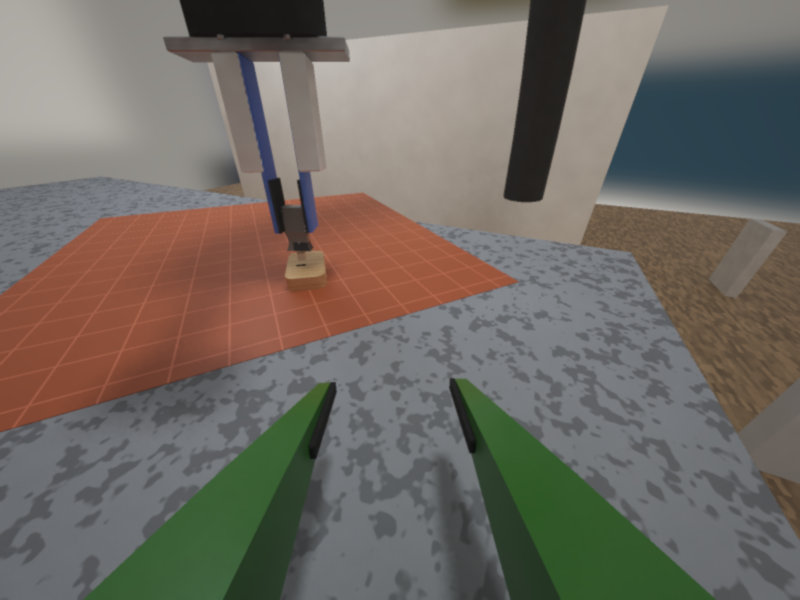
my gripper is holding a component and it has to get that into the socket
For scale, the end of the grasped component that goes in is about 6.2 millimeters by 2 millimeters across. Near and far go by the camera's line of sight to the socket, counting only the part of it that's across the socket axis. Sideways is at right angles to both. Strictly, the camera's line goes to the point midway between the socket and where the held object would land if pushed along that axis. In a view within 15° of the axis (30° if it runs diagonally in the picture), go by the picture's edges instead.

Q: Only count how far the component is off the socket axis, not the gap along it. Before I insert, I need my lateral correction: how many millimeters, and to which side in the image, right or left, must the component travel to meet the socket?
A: 1.6 mm, left
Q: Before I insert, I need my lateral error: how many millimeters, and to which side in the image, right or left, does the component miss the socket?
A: 1.6 mm, right
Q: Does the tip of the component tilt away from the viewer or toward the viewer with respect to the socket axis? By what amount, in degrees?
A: toward, 4°
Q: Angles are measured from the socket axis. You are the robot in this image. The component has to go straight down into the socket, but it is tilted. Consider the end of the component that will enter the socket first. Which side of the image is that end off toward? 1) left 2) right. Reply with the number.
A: 1
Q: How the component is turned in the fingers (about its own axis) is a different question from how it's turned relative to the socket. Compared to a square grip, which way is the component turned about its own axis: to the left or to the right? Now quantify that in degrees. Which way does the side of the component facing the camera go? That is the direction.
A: Unclear from this view: somewhere between 47° left and 9° right. A closer look or another angle would help.
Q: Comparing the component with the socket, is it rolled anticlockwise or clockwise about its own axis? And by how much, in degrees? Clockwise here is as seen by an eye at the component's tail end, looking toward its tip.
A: Can't tell exactly from this view: probably between 56° clockwise and 1° clockwise. A closer look or another angle would help.
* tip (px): [302, 259]
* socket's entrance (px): [301, 265]
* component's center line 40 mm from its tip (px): [294, 206]
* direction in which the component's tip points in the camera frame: [-0.02, 0.88, 0.47]
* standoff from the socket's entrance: 3.1 mm
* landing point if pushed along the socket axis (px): [302, 263]
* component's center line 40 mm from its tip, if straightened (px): [291, 207]
